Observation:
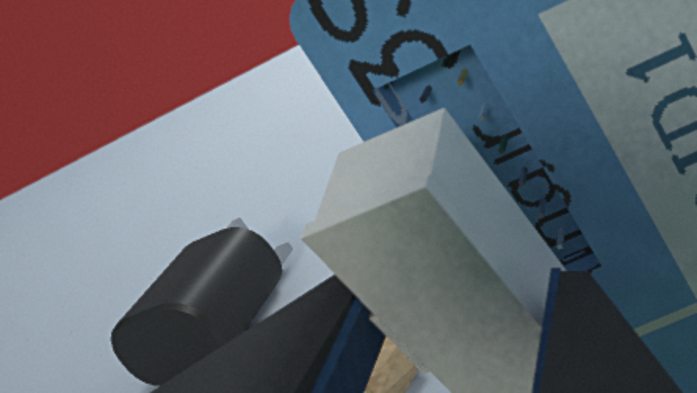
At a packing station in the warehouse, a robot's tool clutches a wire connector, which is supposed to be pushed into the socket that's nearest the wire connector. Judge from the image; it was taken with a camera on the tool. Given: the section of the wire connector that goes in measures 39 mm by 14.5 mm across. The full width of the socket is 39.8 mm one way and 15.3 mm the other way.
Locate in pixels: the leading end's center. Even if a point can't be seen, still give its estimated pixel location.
(473, 230)

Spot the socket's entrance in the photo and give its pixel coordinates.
(491, 181)

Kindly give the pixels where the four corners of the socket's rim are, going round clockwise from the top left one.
(372, 90), (470, 44), (601, 266), (511, 305)

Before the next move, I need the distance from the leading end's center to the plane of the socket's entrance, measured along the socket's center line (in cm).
0.99 cm

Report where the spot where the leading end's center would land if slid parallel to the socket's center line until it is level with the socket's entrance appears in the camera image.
(485, 188)

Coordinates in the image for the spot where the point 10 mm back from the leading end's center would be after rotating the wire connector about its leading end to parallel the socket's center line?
(459, 282)

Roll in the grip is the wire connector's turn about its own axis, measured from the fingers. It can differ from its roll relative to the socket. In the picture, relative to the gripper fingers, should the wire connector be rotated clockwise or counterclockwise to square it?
It should be rotated clockwise.

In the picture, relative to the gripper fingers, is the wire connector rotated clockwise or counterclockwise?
It's rotated counterclockwise.

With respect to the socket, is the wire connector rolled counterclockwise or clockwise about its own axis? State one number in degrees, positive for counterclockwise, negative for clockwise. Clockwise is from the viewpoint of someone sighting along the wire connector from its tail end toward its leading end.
-0.9

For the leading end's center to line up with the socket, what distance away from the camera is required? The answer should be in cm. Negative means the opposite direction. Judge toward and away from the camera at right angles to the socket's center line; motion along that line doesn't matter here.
-0.13

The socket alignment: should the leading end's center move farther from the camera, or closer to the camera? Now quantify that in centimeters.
Closer, 0.13 cm

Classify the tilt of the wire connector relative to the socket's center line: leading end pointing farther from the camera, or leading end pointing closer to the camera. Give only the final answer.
Closer
